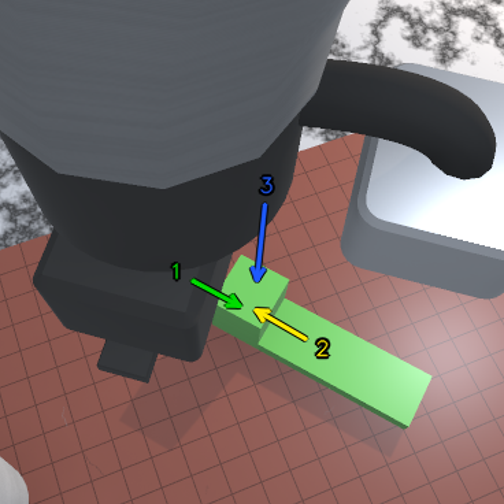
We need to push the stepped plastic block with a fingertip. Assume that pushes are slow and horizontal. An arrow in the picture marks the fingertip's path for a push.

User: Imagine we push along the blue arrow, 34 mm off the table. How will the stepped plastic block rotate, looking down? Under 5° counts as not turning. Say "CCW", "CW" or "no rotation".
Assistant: CCW
